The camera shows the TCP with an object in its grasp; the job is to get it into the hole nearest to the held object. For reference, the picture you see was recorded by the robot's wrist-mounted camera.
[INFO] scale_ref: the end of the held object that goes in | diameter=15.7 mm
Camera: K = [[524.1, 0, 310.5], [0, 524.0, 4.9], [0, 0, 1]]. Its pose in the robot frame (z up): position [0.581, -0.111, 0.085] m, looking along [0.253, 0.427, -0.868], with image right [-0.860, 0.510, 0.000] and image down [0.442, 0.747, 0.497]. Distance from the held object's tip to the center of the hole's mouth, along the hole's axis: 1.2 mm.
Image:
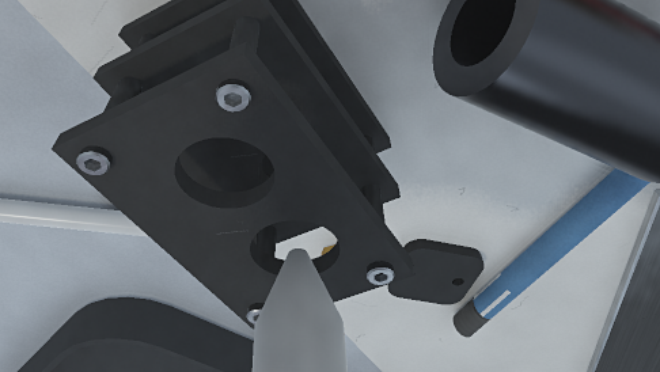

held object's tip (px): (297, 254)
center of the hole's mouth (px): (294, 250)
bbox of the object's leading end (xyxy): [288, 248, 307, 260]
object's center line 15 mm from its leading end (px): (299, 332)
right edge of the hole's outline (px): (339, 251)
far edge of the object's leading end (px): (297, 260)
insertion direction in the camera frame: [0.00, -0.50, 0.87]
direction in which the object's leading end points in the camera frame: [-0.04, -0.51, 0.86]
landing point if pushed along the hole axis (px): (297, 248)
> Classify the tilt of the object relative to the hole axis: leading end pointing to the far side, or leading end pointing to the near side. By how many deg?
near side, 1 degree
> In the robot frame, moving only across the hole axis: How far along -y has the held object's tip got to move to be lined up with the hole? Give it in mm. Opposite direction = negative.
-0.1
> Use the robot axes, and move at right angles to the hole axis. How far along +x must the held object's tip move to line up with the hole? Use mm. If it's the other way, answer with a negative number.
0.8
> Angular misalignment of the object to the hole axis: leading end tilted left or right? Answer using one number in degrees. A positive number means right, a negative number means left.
-2
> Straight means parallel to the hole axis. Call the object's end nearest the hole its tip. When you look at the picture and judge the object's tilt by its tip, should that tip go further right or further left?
The tip should go further right.
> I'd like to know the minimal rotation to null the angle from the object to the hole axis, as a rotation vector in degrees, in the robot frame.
[2, 2, 0]
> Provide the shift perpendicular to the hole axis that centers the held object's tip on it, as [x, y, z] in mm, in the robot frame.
[0.8, 0.1, 0.0]
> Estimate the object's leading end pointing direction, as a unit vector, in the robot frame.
[0.03, -0.03, -1.00]
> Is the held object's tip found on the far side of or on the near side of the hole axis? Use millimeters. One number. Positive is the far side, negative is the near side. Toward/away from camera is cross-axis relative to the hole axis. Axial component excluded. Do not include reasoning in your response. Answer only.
-0.5
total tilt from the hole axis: 2 degrees
